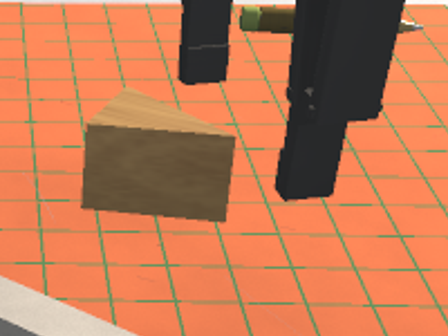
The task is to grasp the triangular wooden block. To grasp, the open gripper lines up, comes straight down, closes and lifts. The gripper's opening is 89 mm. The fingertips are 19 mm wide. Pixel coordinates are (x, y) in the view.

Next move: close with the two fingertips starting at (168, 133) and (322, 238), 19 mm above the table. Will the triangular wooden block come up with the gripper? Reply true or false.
false
